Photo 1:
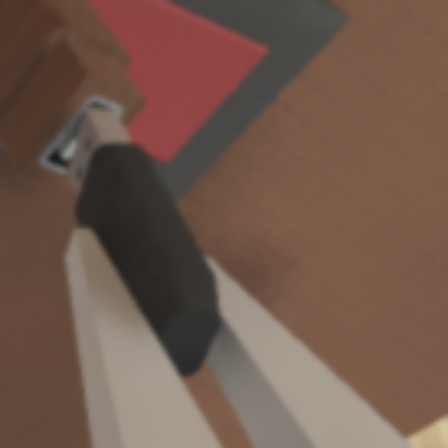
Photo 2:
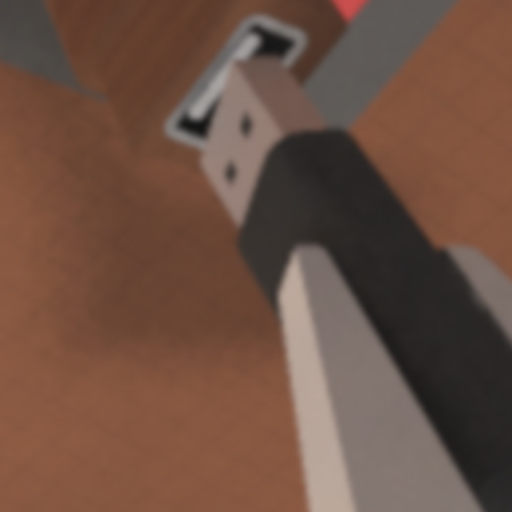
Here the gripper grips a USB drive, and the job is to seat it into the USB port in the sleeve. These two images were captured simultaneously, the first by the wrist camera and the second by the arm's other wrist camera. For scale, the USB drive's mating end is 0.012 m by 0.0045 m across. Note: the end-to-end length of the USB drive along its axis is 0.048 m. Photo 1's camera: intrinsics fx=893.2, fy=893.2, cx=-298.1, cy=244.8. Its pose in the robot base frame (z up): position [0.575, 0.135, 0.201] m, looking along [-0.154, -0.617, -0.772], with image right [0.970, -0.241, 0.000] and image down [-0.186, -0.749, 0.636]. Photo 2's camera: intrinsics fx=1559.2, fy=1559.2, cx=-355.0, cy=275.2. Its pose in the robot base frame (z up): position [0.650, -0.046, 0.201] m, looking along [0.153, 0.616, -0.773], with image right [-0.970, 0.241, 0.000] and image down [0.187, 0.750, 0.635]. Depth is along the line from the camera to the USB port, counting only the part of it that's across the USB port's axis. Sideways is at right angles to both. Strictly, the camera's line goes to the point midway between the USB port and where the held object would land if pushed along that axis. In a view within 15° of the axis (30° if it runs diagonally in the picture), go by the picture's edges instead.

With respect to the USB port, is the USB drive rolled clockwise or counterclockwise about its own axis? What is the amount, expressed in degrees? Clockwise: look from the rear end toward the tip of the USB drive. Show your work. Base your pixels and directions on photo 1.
Across its tip, its midline runs from (75, 141) to (104, 142)
Matched to the USB port, that would run from (77, 136) to (101, 147)
So it's rolled about 23° counterclockwise
Final answer: counterclockwise, 23°

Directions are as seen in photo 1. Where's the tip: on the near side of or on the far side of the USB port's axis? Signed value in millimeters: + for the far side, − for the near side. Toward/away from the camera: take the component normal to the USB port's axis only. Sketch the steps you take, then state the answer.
Photo 1: tip at (90, 142), USB port at (80, 136)
Photo 2: tip at (237, 110), USB port at (234, 85)
Let g be the gap along the axis, d the offset away from photo 1's camera, and s the offset to the right in photo 1
s ≈ 0.8 mm
In photo 1 it looks 1.5 mm out along the axis: 0.63 g + 0.78 d = 1.5
In photo 2 it looks 2.2 mm out along the axis: 0.61 g - 0.79 d + 0.04 s = 2.2
Solving: g = 3.0 mm, d = -0.5 mm
Final answer: -0.5

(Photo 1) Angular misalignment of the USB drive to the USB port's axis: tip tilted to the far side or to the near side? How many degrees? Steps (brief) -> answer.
If it were straight, the USB drive would be seen about 40° from end-on
It's seen about 33° from end-on
Its rear end leans 40 - 33 = 7° to the near side, so its tip points to the far side
Final answer: far side, 7°
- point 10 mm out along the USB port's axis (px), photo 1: (101, 171)
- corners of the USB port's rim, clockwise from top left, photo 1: (92, 100), (118, 110), (68, 170), (44, 160)
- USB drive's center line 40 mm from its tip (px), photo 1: (165, 303)
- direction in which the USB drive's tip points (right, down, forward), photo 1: [0.11, -0.59, 0.80]
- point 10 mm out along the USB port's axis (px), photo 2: (267, 146)
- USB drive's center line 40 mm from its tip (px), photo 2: (451, 433)
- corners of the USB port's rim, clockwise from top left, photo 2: (253, 22), (298, 40), (216, 144), (172, 128)
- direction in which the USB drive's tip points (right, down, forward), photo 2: [-0.11, -0.67, 0.74]
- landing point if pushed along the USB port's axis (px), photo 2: (228, 92)
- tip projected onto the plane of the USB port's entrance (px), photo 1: (83, 131)

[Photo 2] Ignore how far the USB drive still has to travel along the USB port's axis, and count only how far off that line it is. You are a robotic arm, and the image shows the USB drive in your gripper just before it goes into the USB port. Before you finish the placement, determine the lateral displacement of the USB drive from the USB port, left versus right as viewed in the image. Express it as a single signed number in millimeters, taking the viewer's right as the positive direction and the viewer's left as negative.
-0.8 mm

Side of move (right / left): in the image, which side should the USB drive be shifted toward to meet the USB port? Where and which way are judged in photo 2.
Right
